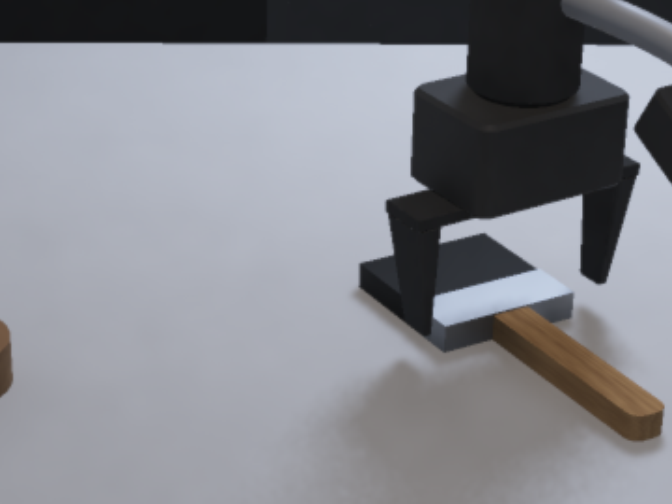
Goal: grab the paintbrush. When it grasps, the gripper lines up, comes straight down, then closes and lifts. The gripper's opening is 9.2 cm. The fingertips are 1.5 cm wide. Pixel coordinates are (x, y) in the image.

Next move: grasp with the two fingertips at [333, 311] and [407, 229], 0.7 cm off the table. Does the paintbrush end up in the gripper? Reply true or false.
false
